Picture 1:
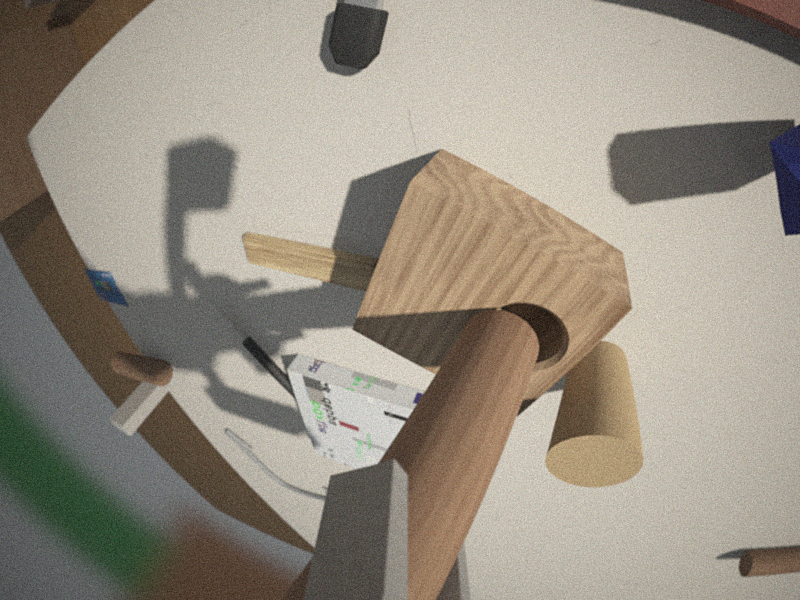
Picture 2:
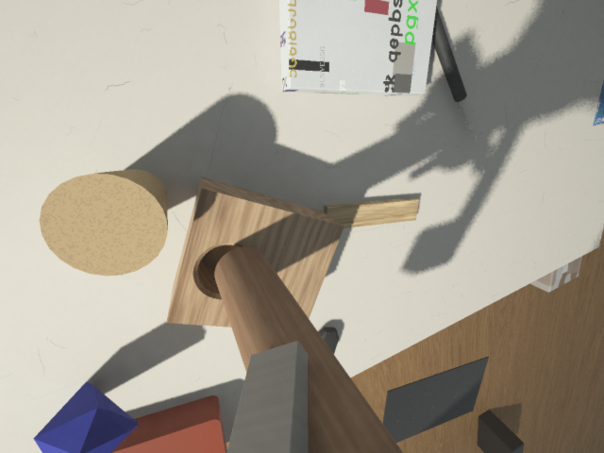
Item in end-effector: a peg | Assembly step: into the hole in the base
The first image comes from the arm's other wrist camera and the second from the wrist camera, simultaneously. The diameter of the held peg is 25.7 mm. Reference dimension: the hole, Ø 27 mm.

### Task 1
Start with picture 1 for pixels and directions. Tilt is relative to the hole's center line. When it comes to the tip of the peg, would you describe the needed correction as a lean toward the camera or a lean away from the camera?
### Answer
Toward
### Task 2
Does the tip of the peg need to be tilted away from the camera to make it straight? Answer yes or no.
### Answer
no
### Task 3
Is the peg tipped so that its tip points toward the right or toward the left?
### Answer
Its tip points toward the right.
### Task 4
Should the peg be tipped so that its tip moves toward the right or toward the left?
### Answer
Its tip should move toward the left.
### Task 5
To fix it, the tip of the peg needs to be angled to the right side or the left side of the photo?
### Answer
It needs to be angled to the left side.
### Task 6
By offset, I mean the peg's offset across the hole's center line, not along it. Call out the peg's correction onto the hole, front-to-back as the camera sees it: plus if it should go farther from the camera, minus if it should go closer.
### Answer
-1.1 mm
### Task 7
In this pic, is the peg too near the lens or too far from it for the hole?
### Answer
Too far
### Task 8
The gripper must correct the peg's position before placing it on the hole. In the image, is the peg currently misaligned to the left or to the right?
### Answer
To the left
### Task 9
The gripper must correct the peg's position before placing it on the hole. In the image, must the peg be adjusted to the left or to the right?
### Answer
To the right
